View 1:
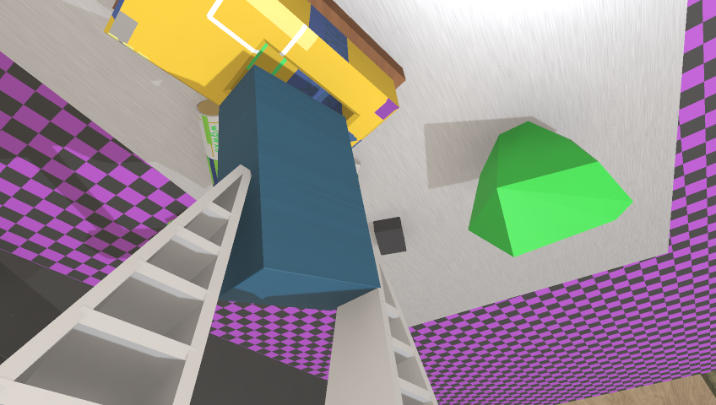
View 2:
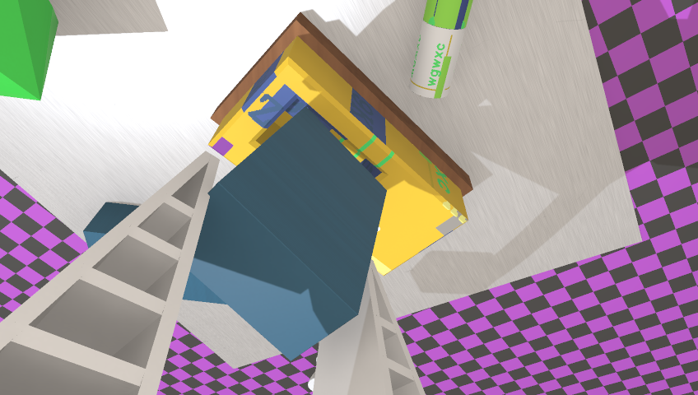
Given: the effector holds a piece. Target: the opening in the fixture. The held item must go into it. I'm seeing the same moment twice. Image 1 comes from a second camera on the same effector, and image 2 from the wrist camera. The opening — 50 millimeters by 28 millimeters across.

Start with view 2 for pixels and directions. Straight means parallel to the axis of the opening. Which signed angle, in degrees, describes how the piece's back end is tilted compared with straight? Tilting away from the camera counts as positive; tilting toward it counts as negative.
-11°
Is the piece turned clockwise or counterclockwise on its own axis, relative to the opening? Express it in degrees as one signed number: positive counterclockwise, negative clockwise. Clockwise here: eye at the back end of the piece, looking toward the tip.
0
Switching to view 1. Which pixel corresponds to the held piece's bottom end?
[285, 111]
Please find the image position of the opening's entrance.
[294, 104]
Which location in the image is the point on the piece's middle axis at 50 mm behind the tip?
[295, 207]
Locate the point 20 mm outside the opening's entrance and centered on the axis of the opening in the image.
[290, 129]
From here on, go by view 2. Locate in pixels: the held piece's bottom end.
[325, 168]
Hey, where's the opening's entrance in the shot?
[319, 159]
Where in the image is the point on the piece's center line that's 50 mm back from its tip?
[293, 221]
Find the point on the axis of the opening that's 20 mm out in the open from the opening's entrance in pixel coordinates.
[314, 185]
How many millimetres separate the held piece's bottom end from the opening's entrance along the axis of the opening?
6.8 mm
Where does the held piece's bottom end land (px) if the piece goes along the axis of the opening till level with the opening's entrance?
[326, 160]
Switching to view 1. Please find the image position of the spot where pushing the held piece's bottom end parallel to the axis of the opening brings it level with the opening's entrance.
[286, 103]
